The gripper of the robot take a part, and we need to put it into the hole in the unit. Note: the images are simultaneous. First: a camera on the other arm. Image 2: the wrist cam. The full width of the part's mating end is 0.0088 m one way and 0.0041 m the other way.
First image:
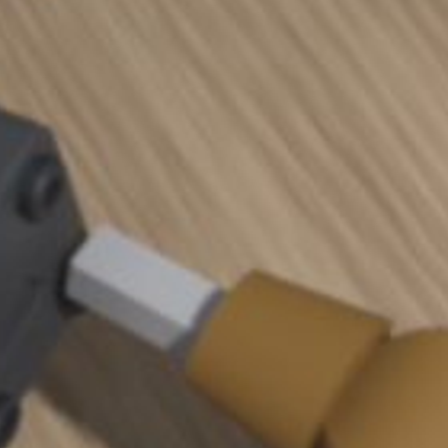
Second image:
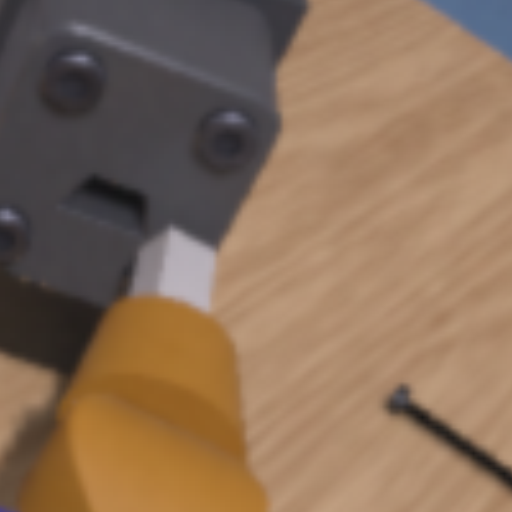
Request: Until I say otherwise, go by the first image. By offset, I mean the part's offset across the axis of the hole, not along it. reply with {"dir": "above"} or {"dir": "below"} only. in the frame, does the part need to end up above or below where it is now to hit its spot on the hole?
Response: {"dir": "below"}
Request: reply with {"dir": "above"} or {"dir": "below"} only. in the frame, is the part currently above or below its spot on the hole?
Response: {"dir": "above"}
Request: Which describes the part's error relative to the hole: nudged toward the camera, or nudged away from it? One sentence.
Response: It's nudged away from the camera.
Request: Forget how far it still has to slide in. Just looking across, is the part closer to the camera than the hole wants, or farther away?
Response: farther away
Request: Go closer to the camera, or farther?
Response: Closer.
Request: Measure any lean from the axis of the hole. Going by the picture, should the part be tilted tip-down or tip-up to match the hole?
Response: tip-down
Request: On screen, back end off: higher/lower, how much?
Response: Lower, 6°
